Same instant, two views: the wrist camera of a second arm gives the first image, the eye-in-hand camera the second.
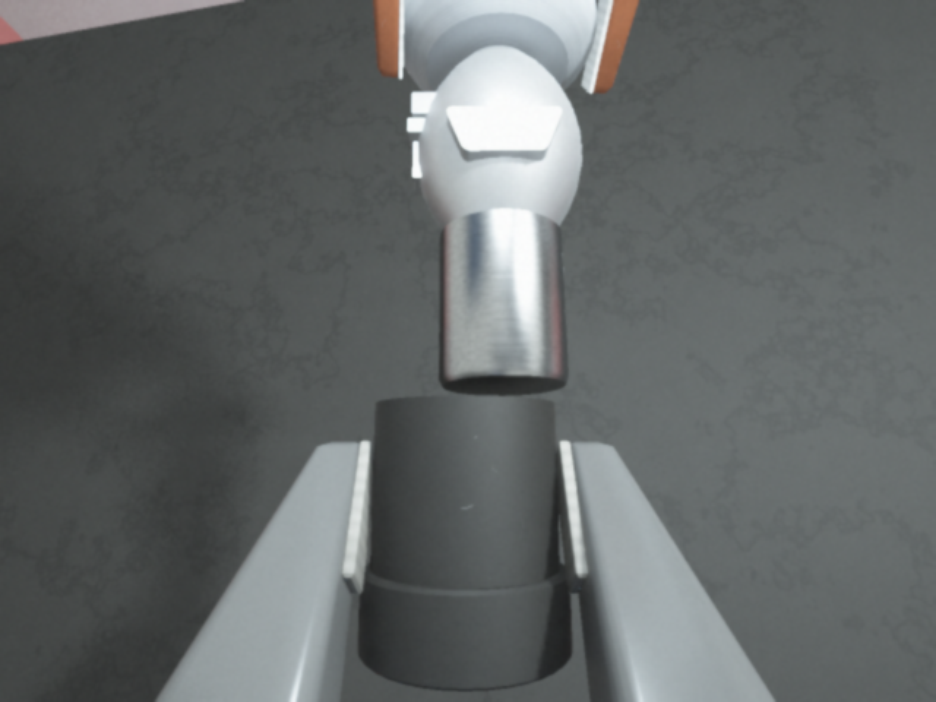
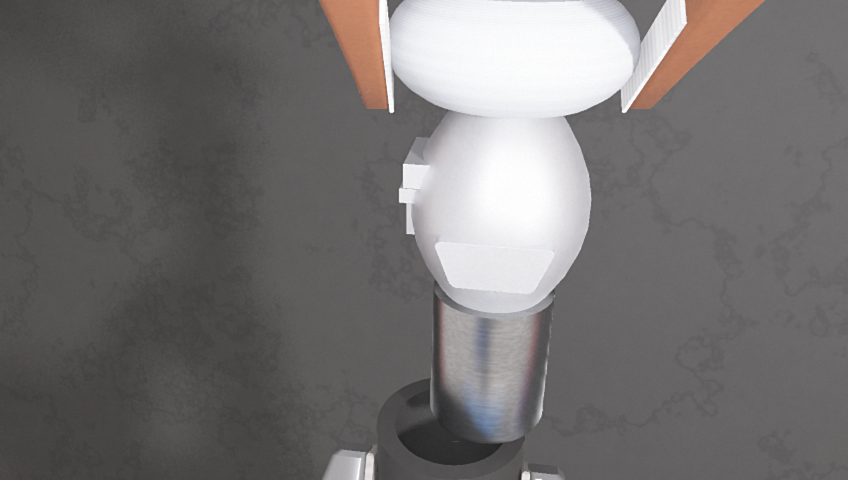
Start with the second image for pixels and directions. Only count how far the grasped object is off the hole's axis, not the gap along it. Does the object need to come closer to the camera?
Yes.
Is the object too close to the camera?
No.
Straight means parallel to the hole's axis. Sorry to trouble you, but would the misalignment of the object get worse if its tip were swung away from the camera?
No
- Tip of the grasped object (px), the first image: [503, 386]
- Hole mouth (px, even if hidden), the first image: [465, 404]
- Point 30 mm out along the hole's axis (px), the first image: [465, 234]
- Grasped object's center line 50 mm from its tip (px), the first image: [497, 130]
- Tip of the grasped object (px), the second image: [485, 408]
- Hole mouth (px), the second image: [450, 423]
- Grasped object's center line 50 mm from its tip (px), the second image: [501, 171]
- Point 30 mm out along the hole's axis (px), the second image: [456, 297]
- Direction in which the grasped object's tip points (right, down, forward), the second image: [-0.02, 0.90, 0.43]
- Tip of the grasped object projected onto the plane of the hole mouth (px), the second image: [484, 420]
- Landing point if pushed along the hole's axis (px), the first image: [503, 405]
